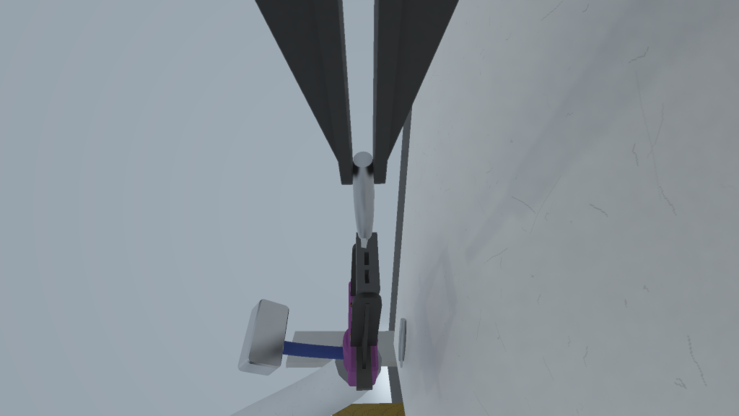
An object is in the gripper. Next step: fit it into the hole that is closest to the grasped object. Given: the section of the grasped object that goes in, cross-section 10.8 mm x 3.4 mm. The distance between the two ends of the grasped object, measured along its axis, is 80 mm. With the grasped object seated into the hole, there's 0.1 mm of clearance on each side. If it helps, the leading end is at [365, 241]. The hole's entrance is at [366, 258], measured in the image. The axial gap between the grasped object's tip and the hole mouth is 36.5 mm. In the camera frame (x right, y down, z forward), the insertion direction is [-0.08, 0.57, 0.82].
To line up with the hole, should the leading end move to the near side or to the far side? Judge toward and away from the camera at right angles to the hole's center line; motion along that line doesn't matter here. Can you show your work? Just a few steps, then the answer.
Leading end at [365, 241], hole at [366, 258]
Gap along the axis ≈ 36.5 mm
Pushed straight in, it lands at [362, 263]
Its miss has a component of 5.1 px to the near side
Scale that way ≈ 1.15 px/mm
Offset = 5.1 / 1.15 = 4.4 mm
Final answer: Far side
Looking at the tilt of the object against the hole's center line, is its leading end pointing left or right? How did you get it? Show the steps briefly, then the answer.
Leading end at [365, 241]
50 mm back along its center line: [363, 198]
If it were straight, that would be at [370, 198]
The difference has a component of 6.0 px left
At about 1.81 px/mm, that's 6.0 / 1.81 = 3.3 mm
Its rear end leans asin(3.3 / 50) = 4° that way, so its leading end points right
Final answer: Right
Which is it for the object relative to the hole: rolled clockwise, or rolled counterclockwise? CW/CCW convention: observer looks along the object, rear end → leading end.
Clockwise
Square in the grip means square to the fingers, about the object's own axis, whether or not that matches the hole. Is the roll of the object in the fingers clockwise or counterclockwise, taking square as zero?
Clockwise
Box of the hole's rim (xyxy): [364, 252, 369, 264]
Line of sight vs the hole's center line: 25°
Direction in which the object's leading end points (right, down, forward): [-0.02, 0.57, 0.82]
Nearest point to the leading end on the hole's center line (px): [369, 236]
